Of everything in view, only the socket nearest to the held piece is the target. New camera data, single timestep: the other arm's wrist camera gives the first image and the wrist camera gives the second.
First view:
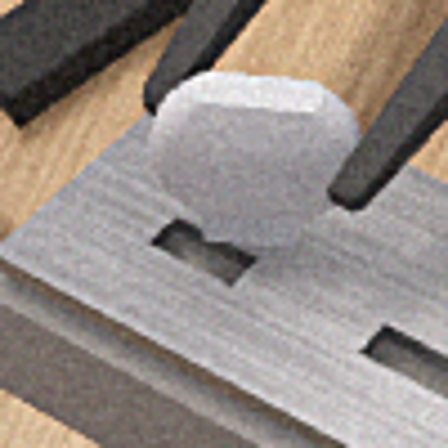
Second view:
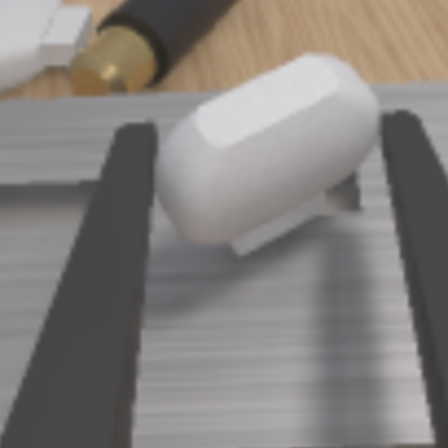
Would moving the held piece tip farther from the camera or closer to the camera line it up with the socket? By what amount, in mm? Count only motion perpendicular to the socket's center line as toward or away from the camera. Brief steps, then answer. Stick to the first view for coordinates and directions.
The first view: tip at (251, 232), socket at (203, 250)
The second view: tip at (272, 219), socket at (305, 193)
Let g be the gap along the axis, d the offset away from the first view's camera, and s the offset to the right in the first view
s ≈ 7.4 mm
In the first view it looks 2.9 mm out along the axis: 0.7 g + 0.71 d - 0.01 s = 2.9
In the second view it looks -3.8 mm out along the axis: 0.52 g - 0.68 d - 0.52 s = -3.8
Solving: g = 2.4 mm, d = 1.8 mm
Final answer: 1.8 mm closer

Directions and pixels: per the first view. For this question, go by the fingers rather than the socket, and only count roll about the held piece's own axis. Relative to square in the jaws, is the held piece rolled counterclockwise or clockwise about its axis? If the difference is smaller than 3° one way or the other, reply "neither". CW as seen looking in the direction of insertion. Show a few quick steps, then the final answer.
Across its tip, its midline runs from (208, 228) to (294, 236)
Square in the fingers, that would run from (216, 214) to (287, 250)
So it's rolled about 29° counterclockwise
Final answer: counterclockwise

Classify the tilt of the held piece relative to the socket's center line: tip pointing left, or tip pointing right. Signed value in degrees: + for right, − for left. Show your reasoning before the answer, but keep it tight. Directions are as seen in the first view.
Tip at (251, 232)
20 mm back along its center line: (256, 137)
If it were straight, that would be at (256, 137)
The difference has a component of 0.0 px left
At about 6.71 px/mm, that's 0.0 / 6.71 = 0.0 mm
Its tail end leans asin(0.0 / 20) = 0° that way
Final answer: 0

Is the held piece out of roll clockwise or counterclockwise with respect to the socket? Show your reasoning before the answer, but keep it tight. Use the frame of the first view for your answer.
Across its tip, its midline runs from (208, 228) to (294, 236)
Matched to the socket, that would run from (216, 214) to (287, 250)
So it's rolled about 29° counterclockwise
Final answer: counterclockwise
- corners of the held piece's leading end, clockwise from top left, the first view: (210, 216), (295, 224), (292, 248), (206, 240)
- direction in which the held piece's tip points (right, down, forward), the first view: [-0.16, 0.60, 0.78]
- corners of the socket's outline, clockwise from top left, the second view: (250, 173), (357, 169), (362, 213), (252, 217)
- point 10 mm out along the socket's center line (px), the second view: (305, 155)
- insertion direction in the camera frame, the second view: [0.03, 0.70, 0.71]
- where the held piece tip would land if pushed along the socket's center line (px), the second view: (272, 228)
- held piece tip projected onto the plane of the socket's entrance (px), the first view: (250, 243)
